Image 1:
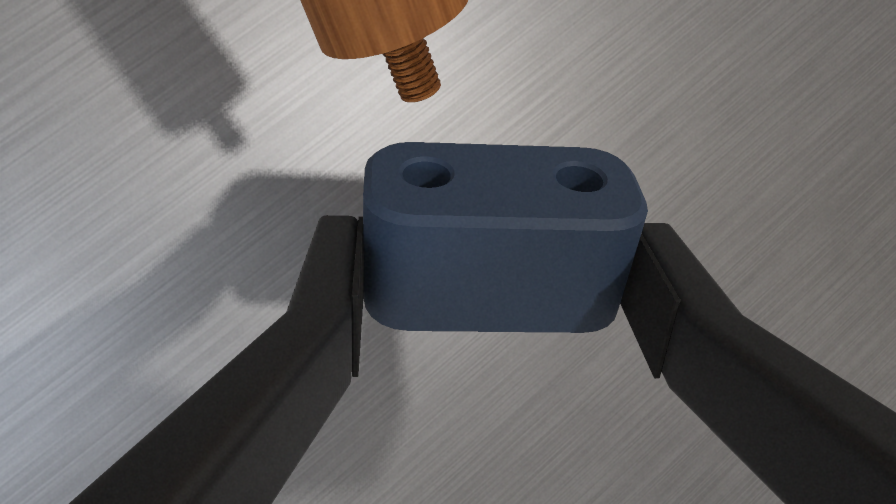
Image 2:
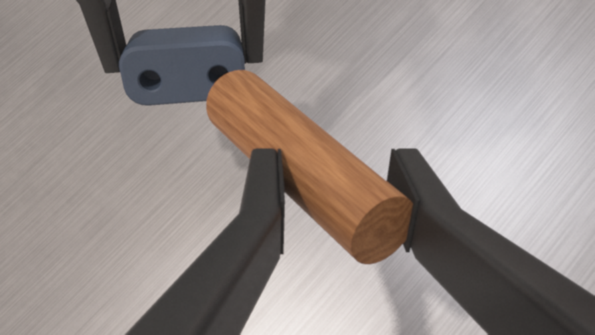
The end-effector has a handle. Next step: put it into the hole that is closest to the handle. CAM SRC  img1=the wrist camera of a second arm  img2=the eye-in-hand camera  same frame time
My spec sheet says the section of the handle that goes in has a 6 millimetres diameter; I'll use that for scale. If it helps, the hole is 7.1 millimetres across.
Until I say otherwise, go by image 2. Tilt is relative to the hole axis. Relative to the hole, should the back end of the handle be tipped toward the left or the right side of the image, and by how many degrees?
Toward the left side, 21.6 degrees
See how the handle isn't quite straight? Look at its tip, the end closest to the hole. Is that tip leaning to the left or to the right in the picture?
Left
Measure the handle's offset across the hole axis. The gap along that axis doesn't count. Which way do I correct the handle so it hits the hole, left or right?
left
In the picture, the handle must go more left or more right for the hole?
More left
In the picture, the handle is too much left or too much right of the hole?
Too much right
